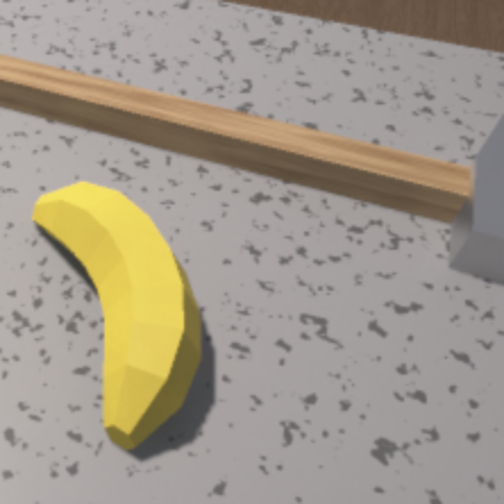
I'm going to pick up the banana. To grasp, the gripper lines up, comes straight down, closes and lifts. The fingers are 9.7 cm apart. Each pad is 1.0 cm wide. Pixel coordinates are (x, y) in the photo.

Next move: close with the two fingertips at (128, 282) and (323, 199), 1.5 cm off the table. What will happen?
A finger hits the banana on the way in.
